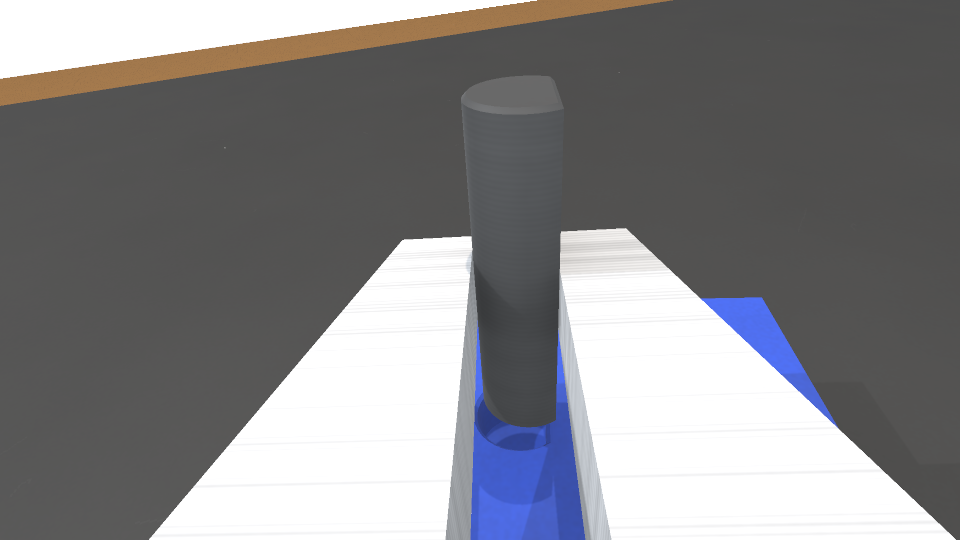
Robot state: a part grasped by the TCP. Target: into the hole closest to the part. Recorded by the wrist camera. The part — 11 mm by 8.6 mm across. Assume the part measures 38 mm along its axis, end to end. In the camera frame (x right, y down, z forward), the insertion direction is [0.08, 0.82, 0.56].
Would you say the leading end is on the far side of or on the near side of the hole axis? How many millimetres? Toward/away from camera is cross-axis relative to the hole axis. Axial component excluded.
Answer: 0.7 mm to the near side

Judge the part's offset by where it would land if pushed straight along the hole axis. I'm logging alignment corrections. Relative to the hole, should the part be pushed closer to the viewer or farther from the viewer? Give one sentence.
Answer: It should be pushed farther from the viewer.

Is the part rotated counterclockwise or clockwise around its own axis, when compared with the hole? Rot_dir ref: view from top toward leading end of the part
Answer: Counterclockwise

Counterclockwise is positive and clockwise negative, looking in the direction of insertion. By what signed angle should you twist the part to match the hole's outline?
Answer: -2.5°

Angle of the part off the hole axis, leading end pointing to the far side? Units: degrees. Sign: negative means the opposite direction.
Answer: -1.3

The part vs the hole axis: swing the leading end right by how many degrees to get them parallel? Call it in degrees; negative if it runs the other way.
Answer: 1.0

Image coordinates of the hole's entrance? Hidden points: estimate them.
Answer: (520, 411)

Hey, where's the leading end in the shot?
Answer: (527, 395)

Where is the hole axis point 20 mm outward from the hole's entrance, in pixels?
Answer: (514, 288)

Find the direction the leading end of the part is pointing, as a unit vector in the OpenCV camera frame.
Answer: [0.06, 0.84, 0.54]

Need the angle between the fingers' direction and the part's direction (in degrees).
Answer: 91.3

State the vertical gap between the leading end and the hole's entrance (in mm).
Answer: 3.8

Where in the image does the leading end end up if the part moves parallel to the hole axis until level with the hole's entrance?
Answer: (528, 415)

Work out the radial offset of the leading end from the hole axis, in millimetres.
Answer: 1.2
